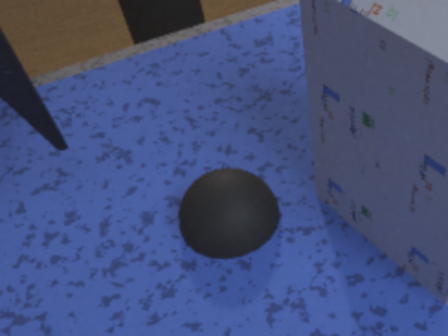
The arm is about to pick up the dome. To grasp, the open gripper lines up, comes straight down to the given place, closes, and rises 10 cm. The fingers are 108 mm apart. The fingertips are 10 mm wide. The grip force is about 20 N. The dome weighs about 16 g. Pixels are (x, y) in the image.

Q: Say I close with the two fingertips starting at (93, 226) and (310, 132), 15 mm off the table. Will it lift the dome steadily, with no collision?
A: No.
